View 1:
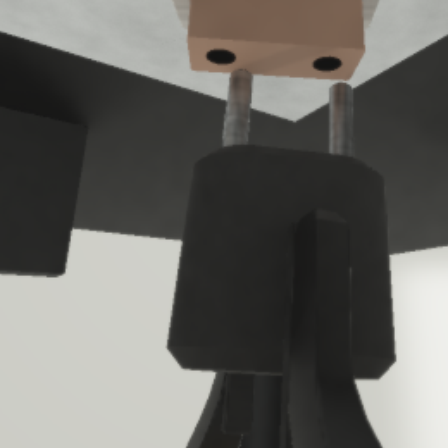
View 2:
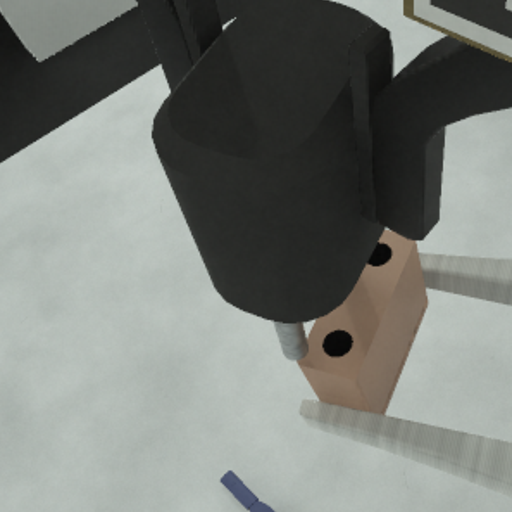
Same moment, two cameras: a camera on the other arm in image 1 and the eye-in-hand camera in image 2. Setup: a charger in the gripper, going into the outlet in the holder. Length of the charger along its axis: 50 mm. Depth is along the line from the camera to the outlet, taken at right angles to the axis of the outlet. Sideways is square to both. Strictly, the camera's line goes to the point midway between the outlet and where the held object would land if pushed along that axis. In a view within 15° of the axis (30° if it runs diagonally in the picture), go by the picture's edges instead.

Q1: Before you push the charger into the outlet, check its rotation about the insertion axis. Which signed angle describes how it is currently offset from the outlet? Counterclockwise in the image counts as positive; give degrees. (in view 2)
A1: -1.8°

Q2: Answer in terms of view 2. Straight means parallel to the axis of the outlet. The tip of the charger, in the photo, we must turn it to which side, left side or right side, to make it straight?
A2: right

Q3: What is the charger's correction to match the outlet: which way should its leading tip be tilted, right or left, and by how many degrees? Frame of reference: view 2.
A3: Right, 7.4 degrees

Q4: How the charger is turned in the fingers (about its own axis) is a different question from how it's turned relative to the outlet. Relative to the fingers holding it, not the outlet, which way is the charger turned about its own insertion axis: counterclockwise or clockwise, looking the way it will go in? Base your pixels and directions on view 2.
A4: Counterclockwise
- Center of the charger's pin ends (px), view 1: (291, 81)
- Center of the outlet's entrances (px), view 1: (274, 60)
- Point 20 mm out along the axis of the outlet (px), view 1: (273, 167)
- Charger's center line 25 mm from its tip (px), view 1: (286, 205)
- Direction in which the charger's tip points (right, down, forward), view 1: [0.05, -0.89, 0.45]
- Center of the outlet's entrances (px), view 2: (358, 297)
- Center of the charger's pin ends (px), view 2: (320, 305)
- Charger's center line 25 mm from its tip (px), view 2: (302, 213)
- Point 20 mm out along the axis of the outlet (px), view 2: (333, 227)
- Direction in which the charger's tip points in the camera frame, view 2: [0.00, 0.52, 0.85]
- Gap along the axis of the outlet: 0.9 mm
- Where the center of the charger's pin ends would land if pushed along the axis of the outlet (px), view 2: (321, 308)
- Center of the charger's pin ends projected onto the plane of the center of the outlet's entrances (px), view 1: (291, 76)
